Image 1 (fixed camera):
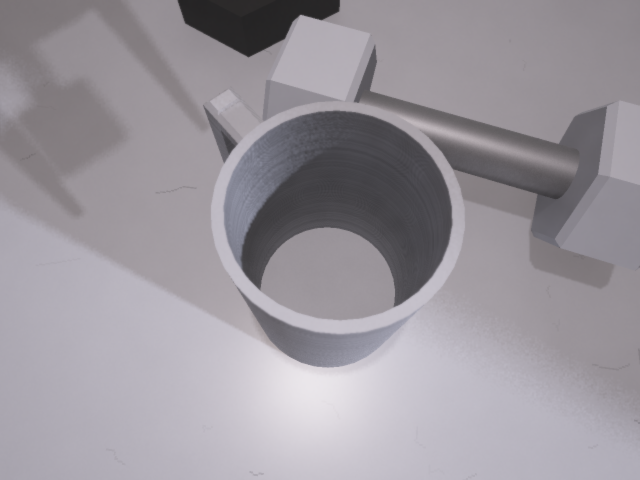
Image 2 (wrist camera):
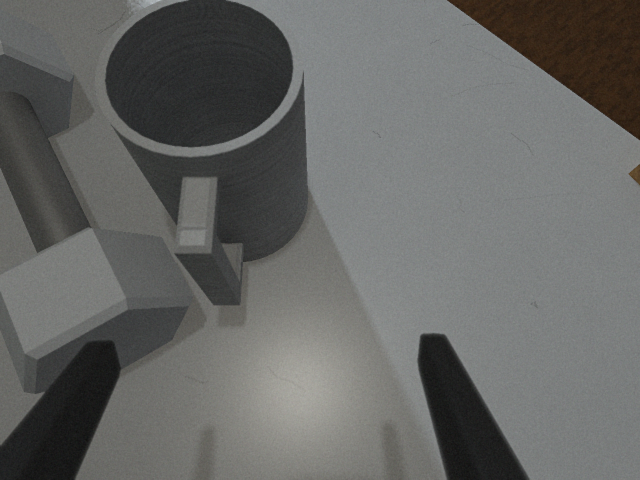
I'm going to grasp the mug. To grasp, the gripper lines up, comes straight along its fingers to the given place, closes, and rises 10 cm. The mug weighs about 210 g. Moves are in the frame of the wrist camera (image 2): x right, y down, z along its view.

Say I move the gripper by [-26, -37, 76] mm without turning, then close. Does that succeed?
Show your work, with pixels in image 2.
Open fingertips: [131, 206] and [306, 203]
Their height above the table: 71 mm
Way in: clear.
The fingers overlap it by 29 mm from their tips.
Width at the pads: 12 mm
Once gripped, the pads press on it head-on.
Weight: about 210 g
Center of mass: [226, 167]
The pads can hold that.
Answer: Yes

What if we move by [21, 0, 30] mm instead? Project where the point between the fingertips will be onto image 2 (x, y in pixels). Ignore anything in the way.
[354, 327]

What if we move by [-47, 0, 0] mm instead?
[51, 352]

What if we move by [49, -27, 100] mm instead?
[409, 233]

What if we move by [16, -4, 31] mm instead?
[338, 312]

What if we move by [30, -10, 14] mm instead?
[396, 297]

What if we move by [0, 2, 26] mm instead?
[278, 337]
